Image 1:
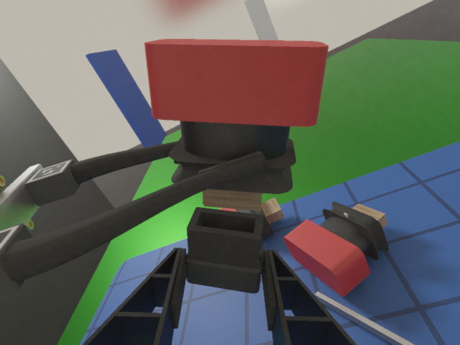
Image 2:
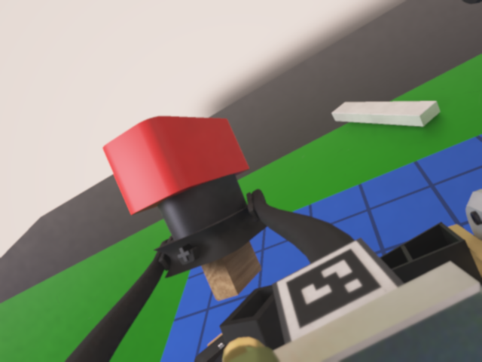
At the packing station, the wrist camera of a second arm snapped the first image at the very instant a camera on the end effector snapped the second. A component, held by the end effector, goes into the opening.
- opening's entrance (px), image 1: (226,222)
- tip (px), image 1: (232,202)
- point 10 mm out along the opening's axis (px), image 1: (226,202)
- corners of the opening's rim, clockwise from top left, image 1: (201,211), (255,218), (253,233), (195,225)
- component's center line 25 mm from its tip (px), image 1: (233,148)
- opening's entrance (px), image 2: (256,302)
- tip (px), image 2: (241,284)
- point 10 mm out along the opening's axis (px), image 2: (246,276)
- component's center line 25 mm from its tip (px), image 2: (214,223)
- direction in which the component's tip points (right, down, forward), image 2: [0.41, 0.91, -0.03]
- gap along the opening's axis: 7.0 mm
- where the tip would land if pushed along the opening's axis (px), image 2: (247,301)
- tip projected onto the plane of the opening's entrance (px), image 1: (232,215)

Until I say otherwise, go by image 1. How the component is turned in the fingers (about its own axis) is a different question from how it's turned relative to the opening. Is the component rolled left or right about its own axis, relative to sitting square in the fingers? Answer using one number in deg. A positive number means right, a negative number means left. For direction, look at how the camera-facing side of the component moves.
-19

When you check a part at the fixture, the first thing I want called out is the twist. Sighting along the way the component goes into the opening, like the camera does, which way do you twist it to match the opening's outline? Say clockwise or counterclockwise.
clockwise

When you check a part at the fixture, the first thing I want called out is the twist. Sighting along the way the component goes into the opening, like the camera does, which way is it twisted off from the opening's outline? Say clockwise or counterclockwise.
counterclockwise

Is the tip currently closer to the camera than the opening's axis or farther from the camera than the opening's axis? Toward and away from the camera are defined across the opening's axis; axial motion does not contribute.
farther

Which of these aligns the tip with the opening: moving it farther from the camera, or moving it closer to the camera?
closer

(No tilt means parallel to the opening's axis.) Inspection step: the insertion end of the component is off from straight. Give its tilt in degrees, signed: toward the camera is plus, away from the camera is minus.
3°

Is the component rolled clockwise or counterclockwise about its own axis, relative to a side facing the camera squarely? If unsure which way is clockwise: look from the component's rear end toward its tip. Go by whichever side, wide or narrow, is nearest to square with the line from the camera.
clockwise

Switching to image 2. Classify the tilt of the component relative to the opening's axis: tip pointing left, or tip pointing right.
right

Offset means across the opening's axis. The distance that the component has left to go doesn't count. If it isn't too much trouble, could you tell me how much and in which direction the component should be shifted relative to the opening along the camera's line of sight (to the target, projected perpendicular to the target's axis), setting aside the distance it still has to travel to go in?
4.1 mm toward the camera

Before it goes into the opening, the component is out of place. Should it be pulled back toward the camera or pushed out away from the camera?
Pulled back

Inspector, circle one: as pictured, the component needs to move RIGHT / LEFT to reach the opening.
Right

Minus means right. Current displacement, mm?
2.9 mm
